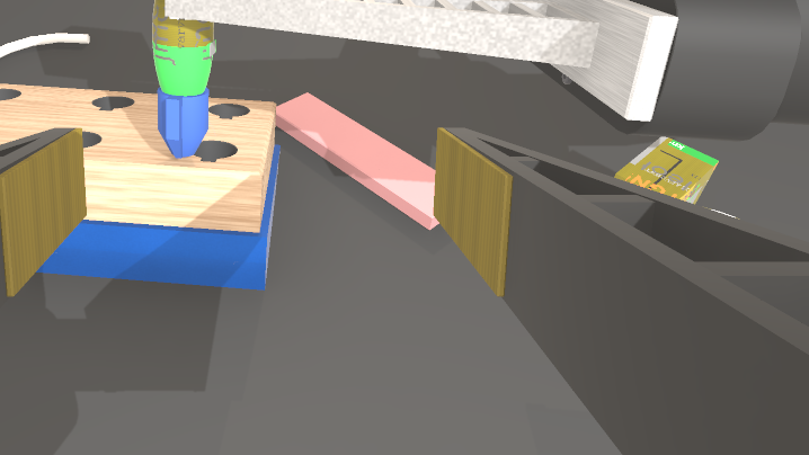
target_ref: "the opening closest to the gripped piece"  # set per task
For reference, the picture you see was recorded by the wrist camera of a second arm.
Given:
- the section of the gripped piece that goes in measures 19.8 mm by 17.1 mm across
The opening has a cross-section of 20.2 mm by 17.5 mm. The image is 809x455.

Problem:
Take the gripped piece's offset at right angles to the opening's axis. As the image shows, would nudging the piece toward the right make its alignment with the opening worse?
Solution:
No

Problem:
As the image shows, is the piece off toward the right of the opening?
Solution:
No

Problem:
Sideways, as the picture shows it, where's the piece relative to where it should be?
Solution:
Too far left

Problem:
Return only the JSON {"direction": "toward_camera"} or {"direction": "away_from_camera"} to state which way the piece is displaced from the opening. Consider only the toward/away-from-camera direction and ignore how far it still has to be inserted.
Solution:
{"direction": "toward_camera"}

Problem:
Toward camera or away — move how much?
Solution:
8.9 mm away from the camera.

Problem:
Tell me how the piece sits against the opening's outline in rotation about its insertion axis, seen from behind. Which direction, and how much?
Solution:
Clockwise, 6 degrees
